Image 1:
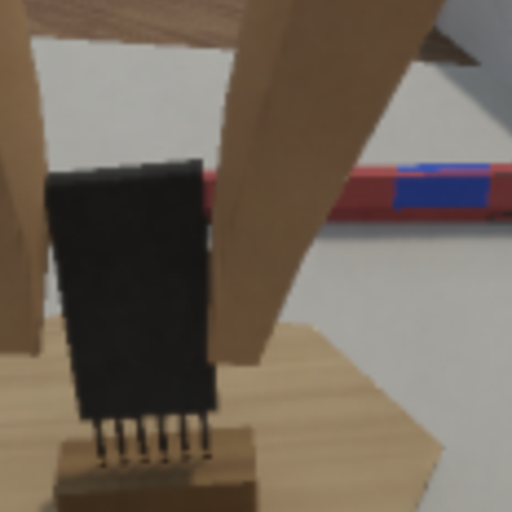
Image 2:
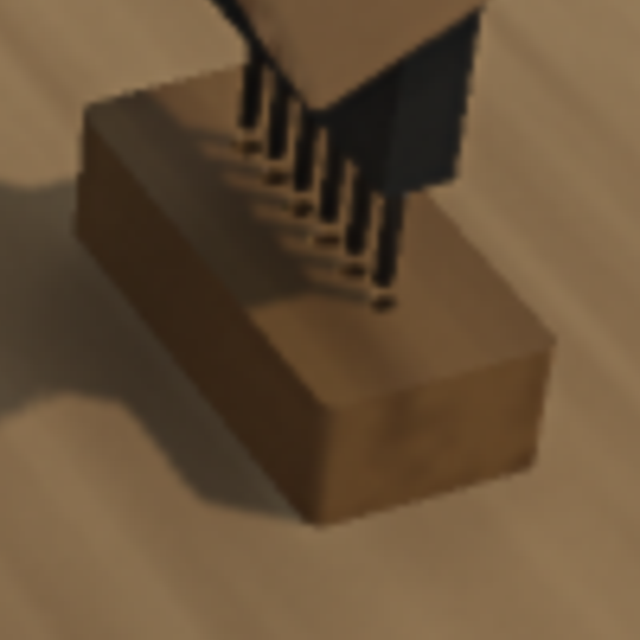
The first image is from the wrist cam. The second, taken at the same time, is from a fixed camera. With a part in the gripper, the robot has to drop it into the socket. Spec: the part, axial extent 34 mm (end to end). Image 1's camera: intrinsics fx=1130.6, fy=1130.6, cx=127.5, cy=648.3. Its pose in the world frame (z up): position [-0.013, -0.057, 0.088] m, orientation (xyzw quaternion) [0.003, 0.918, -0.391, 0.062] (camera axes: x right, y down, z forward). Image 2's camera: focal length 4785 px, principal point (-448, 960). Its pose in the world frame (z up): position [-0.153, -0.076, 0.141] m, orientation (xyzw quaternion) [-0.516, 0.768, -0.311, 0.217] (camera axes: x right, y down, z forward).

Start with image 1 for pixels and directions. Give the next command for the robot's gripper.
It's lined up and straight, so push it straight in.
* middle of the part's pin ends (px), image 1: (153, 452)
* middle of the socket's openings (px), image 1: (155, 460)
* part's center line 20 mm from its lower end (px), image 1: (136, 299)
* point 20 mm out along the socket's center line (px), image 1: (136, 309)
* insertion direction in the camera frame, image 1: [0.12, 0.72, 0.69]
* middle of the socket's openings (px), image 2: (312, 222)
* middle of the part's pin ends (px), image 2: (314, 201)
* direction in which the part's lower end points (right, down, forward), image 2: [0.01, 0.70, 0.72]
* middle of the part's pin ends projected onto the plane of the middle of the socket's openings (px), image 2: (312, 221)
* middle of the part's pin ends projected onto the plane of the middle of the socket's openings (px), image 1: (154, 460)
